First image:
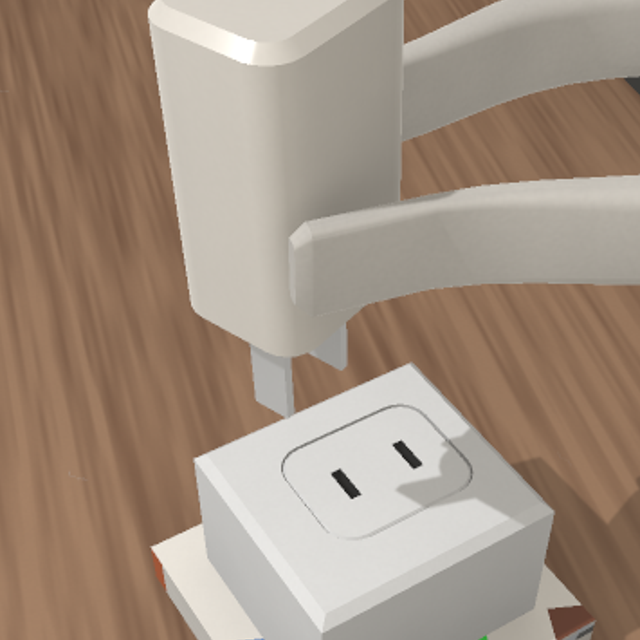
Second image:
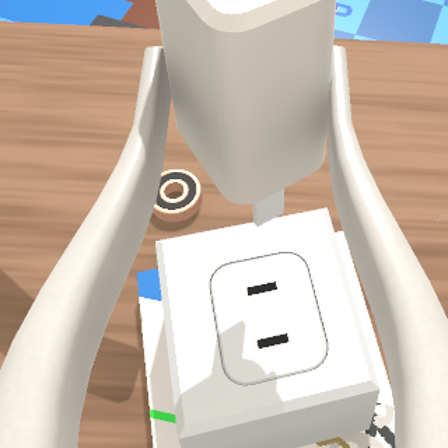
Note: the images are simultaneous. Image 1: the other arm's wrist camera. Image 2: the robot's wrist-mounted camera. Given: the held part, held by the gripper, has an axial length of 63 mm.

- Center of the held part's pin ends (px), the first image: (302, 384)
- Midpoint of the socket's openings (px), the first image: (377, 469)
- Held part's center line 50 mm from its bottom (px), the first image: (283, 86)
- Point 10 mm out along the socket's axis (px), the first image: (378, 429)
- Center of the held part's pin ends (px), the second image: (252, 196)
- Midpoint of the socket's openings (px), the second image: (267, 314)
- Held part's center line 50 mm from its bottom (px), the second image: (243, 19)
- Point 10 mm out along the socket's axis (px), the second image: (266, 294)
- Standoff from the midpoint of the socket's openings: 27.4 mm
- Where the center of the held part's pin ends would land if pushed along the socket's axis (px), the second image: (257, 258)
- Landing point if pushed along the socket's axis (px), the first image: (306, 501)
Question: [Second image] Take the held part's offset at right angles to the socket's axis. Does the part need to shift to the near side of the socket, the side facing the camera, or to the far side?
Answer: near
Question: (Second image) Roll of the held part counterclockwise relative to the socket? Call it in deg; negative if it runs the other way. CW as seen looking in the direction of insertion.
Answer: 19.9
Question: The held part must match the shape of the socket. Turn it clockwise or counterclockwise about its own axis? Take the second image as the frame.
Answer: Clockwise
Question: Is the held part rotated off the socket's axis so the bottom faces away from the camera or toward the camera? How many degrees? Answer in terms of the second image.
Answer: Toward, 1.1°
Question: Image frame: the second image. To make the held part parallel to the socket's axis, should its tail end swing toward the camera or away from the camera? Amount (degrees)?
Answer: Toward, 1.1°
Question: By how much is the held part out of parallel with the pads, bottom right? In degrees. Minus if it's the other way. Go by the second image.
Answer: -0.3
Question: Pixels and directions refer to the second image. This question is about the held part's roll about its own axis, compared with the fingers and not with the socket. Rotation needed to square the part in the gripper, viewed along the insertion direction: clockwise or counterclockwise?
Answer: Clockwise
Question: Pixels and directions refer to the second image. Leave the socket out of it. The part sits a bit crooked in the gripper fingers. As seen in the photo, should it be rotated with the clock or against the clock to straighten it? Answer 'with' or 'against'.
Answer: with
